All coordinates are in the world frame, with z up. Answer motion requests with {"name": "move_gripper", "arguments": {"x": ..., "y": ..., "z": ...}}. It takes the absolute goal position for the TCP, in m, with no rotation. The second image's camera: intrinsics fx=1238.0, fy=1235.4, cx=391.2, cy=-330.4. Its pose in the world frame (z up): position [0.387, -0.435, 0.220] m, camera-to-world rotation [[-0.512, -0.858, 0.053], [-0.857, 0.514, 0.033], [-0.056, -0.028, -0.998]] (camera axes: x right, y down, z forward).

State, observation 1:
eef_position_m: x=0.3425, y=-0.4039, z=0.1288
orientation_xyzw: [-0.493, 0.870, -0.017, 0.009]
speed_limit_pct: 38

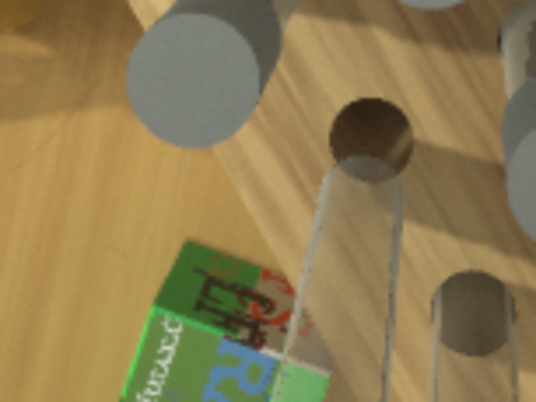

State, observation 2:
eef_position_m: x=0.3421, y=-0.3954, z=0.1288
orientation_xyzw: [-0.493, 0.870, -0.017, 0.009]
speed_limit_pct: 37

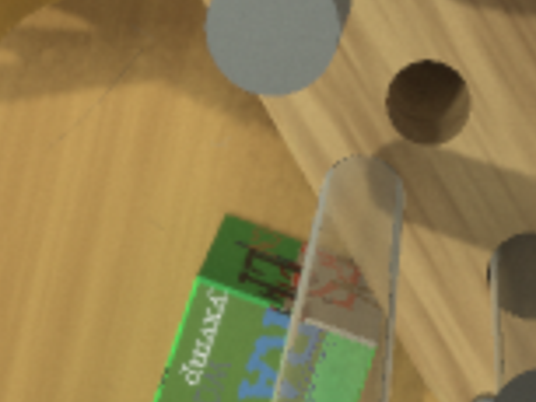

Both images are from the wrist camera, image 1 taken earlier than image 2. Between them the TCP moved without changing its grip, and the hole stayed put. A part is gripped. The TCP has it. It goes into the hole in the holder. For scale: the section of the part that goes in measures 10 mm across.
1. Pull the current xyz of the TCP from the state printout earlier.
x=0.3421, y=-0.3954, z=0.1288
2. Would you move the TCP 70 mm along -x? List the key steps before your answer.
Now at x=0.3421, y=-0.3954, z=0.1288
Move by x=-0.0700, y=0.0000, z=0.0000
x: 0.3421 - 0.0700 = 0.2721
y: -0.3954 + 0.0000 = -0.3954
z: 0.1288 + 0.0000 = 0.1288
Answer: {"name": "move_gripper", "arguments": {"x": 0.2721, "y": -0.3954, "z": 0.1288}}
